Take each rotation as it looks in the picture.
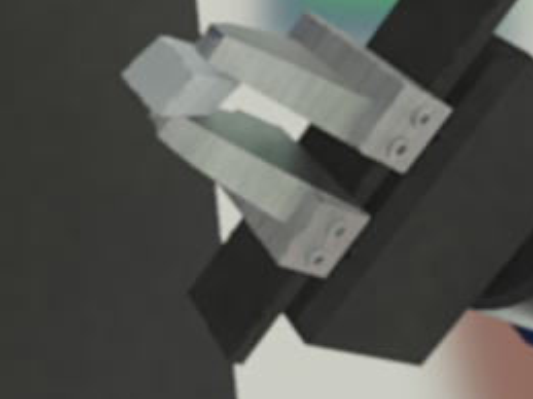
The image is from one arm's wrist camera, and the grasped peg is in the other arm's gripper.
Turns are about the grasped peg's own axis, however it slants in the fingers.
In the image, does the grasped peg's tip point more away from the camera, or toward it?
toward

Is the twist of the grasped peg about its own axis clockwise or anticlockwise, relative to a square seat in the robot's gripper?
clockwise
